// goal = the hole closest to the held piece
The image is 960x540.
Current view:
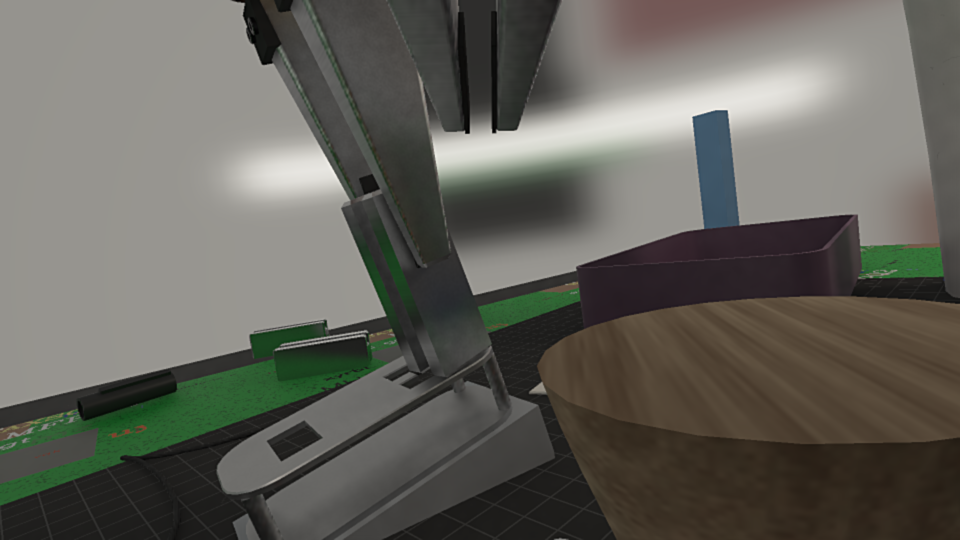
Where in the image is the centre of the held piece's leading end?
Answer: (451, 360)

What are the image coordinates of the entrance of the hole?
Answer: (424, 366)

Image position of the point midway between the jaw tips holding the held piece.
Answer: (416, 262)

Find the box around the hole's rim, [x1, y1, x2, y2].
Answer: [384, 349, 465, 387]

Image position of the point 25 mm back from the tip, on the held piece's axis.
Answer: (424, 293)

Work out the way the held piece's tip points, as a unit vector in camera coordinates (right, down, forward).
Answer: [0.34, 0.92, 0.21]

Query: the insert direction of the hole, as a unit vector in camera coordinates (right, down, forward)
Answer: [0.32, 0.93, 0.20]

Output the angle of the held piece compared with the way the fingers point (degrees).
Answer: 2

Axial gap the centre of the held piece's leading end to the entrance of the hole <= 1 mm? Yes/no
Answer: Yes

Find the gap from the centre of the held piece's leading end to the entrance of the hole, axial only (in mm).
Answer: 0.4

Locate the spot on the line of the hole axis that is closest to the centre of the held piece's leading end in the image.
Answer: (423, 365)

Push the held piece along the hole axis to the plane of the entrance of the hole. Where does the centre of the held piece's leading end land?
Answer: (451, 361)

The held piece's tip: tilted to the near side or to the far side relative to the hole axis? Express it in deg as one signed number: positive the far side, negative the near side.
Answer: 1

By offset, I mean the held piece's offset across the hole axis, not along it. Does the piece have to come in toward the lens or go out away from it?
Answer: out

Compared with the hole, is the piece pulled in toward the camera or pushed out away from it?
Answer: Pulled in

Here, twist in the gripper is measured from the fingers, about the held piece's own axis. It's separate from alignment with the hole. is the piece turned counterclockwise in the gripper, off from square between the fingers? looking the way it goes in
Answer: yes

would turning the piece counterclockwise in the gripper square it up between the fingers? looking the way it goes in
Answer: no

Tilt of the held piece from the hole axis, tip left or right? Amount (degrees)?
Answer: 2° right

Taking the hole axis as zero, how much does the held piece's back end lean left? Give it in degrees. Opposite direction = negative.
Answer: 2

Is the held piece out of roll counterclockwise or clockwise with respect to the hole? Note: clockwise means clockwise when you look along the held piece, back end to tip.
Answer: Counterclockwise

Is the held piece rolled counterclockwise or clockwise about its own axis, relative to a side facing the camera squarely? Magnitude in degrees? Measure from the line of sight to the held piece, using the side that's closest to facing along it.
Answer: 31° counterclockwise
